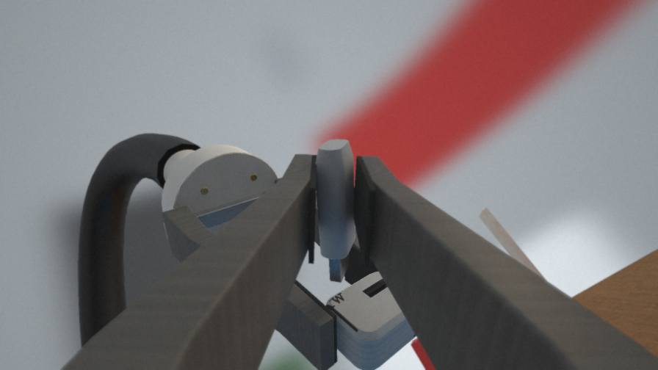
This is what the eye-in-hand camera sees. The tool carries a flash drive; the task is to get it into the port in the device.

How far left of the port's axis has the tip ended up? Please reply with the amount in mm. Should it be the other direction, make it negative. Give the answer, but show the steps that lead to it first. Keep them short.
Tip at (339, 272), port at (377, 287)
Gap along the axis ≈ 6.8 mm
Pushed straight in, it lands at (339, 286)
Its miss has a component of 37.4 px left
Scale that way ≈ 2.54 px/mm
Offset = 37.4 / 2.54 = 14.7 mm
=> 14.7
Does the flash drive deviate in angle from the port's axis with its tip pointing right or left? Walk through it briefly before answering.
Tip at (339, 272)
50 mm back along its center line: (334, 148)
If it were straight, that would be at (338, 149)
The difference has a component of 4.7 px left
At about 3.0 px/mm, that's 4.7 / 3.0 = 1.6 mm
Its rear end leans asin(1.6 / 50) = 2° that way, so its tip points right
=> Right
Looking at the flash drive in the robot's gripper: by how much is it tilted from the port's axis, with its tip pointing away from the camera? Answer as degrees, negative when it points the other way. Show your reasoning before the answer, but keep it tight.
Tip at (339, 272)
50 mm back along its center line: (334, 148)
If it were straight, that would be at (338, 149)
The difference has a component of 1.3 px away from the camera
At about 0.89 px/mm, that's 1.3 / 0.89 = 1.5 mm
Its rear end leans asin(1.5 / 50) = 2° that way, so its tip points towards the camera
=> -2
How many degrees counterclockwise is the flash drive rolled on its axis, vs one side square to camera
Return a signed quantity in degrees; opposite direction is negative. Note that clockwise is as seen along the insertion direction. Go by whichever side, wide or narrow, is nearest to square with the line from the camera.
-17
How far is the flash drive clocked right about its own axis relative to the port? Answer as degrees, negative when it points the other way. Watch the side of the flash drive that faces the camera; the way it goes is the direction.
33
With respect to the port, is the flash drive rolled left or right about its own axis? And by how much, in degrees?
33° right
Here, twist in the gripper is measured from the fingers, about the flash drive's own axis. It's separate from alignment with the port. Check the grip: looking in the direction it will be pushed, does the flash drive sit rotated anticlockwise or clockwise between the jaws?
It sits rotated clockwise between the jaws.
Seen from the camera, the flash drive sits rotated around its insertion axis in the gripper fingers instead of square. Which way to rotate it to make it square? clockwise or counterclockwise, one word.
counterclockwise
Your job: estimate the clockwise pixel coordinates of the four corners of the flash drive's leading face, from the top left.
(338, 263), (349, 264), (341, 283), (329, 281)
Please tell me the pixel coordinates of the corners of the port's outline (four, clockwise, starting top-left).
(361, 291), (383, 278), (392, 283), (370, 298)
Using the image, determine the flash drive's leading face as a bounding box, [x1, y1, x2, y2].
[329, 263, 349, 283]
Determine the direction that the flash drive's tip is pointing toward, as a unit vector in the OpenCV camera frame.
[0.05, 0.93, 0.36]
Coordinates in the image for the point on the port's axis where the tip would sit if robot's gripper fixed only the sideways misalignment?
(378, 273)
